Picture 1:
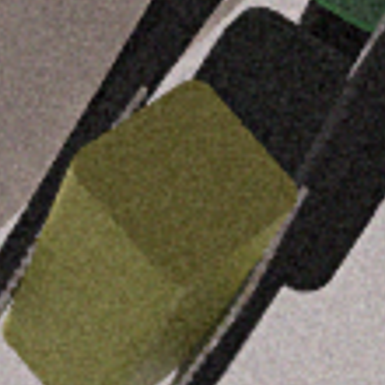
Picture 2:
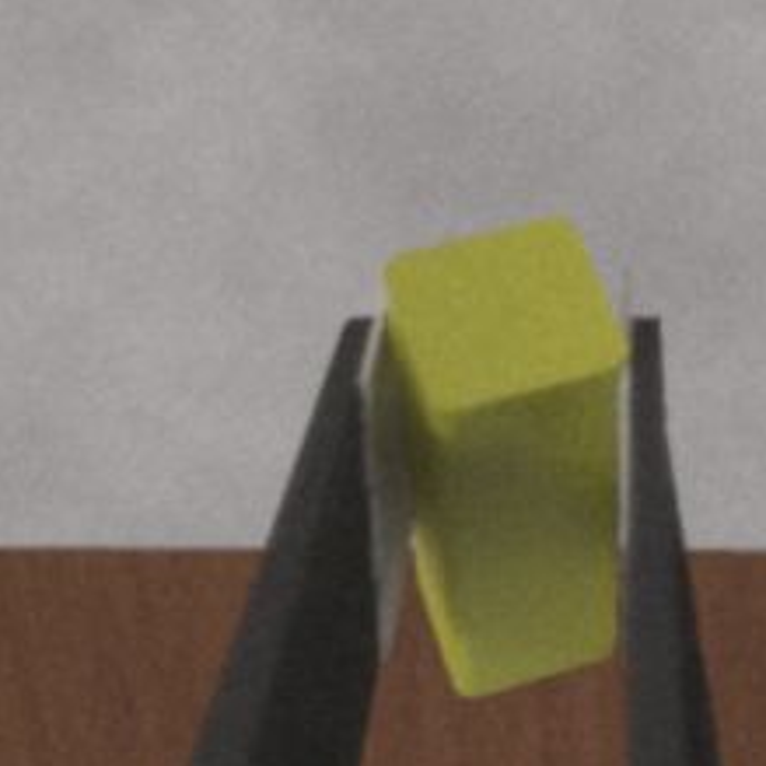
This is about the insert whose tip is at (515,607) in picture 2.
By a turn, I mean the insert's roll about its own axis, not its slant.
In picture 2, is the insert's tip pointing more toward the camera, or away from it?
Away
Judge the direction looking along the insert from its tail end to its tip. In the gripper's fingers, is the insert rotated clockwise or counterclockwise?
Counterclockwise
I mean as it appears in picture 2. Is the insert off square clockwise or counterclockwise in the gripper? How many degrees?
Counterclockwise, 20°
